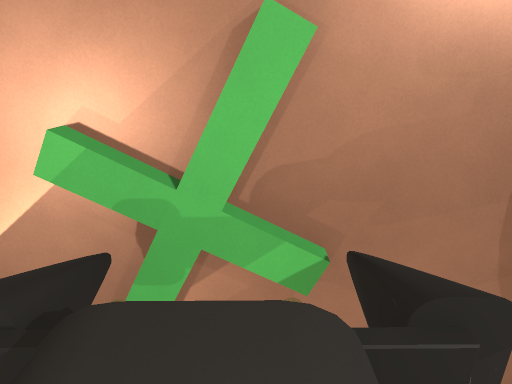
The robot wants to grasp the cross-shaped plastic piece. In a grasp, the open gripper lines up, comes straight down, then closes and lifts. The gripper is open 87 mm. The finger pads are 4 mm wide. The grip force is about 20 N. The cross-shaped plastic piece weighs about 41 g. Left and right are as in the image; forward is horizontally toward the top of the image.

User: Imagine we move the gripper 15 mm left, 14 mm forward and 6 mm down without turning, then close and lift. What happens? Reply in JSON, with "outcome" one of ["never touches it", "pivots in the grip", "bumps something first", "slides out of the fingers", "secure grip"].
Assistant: {"outcome": "secure grip"}

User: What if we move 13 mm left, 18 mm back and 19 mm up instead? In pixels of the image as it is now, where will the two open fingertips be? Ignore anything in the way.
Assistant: (56, 334) and (317, 332)
